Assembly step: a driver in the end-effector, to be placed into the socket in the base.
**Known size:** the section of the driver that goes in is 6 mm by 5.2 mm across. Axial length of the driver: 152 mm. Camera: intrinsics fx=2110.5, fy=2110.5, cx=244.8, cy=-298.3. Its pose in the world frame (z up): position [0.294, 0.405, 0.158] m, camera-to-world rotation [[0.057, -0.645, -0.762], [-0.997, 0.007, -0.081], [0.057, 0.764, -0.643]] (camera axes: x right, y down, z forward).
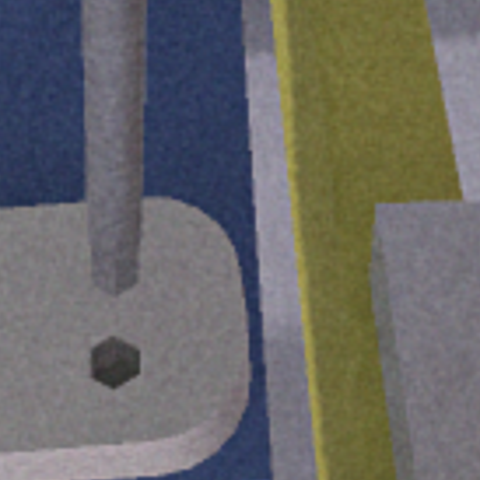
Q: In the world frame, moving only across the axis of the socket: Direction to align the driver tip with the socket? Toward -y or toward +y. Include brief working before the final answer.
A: Move to the right ≈ -2.5 mm, along [0.11, -0.97, -0.22]
Move away from the viewer ≈ -6.7 mm, along [-0.03, 0.22, -0.98]
y: -2.5 × -0.97 + -6.7 × 0.22 = 1.0 mm
Final answer: +y
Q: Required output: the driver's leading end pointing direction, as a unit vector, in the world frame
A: [-1.00, -0.01, -0.01]
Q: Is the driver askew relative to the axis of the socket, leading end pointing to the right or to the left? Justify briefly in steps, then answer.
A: Leading end at [114, 273]
50 mm back along its center line: [114, 48]
If it were straight, that would be at [58, 47]
The difference has a component of 53.3 px to the right
At about 10.53 px/mm, that's 53.3 / 10.53 = 5.1 mm
Its tail end leans asin(5.1 / 50) = 6° that way, so its leading end points to the left
Final answer: left
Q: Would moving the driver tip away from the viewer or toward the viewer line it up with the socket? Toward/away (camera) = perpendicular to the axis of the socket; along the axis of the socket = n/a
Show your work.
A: Leading end at [114, 273], socket at [114, 361]
Gap along the axis ≈ 7.8 mm
Pushed straight in, it lands at [122, 302]
Its miss has a component of 54.7 px away from the viewer
Scale that way ≈ 8.18 px/mm
Offset = 54.7 / 8.18 = 6.7 mm
Final answer: toward
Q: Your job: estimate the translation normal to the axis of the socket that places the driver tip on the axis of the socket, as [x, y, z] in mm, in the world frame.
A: [-0.1, 1.0, 7.1]
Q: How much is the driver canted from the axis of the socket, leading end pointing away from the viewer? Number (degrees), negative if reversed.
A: 2
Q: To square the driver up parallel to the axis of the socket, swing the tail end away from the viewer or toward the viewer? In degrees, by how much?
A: away, 2°
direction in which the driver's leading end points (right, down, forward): [-0.05, 0.64, 0.77]
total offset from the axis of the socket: 7.2 mm
